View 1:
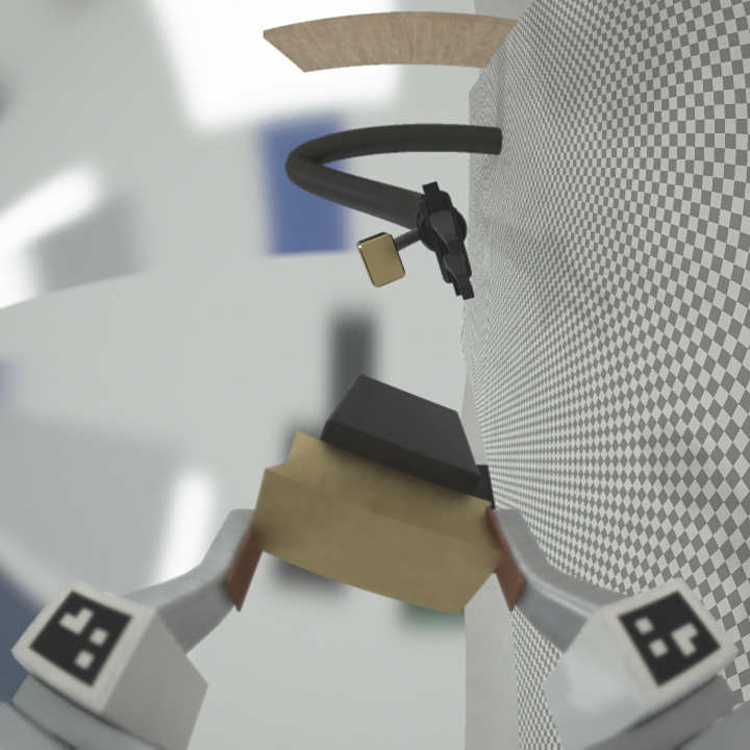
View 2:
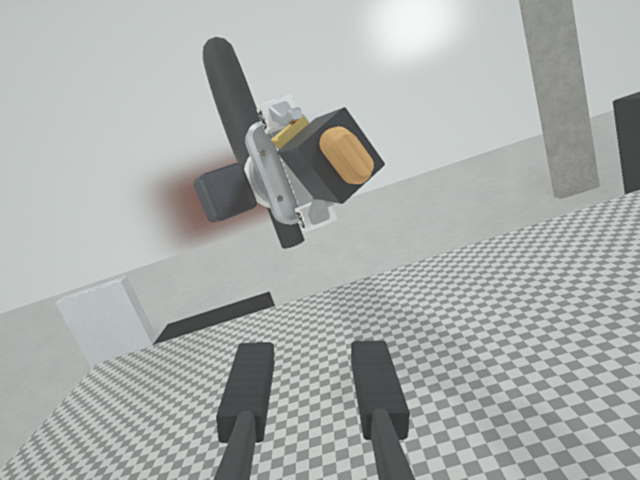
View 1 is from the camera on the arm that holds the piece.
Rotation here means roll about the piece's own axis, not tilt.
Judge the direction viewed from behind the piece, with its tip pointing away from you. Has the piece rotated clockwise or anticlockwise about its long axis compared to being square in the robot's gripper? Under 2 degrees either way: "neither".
Clockwise
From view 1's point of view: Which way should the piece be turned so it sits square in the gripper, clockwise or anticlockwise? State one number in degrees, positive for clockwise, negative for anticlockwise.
-20
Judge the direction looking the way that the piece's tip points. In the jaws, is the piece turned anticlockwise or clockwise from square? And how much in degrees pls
Clockwise, 20 degrees
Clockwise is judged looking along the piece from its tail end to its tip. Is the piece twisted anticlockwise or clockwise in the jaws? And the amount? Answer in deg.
Clockwise, 20 degrees
